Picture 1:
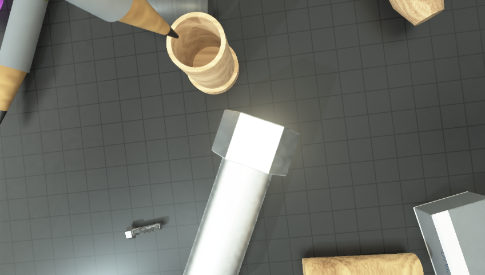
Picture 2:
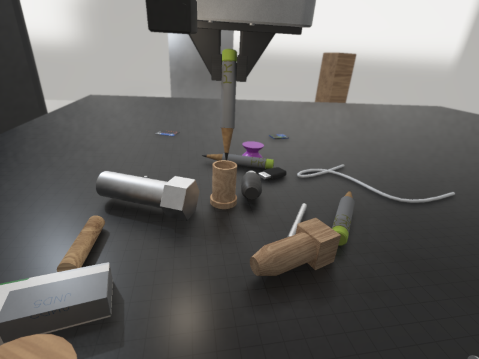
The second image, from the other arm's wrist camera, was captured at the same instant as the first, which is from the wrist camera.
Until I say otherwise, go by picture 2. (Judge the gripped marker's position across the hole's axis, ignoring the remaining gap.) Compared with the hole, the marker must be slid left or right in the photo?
Left
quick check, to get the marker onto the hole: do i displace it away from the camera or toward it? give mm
toward the camera, 7.1 mm
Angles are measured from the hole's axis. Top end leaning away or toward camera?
away
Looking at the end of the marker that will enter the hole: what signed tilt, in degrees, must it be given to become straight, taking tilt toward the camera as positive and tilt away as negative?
-16°
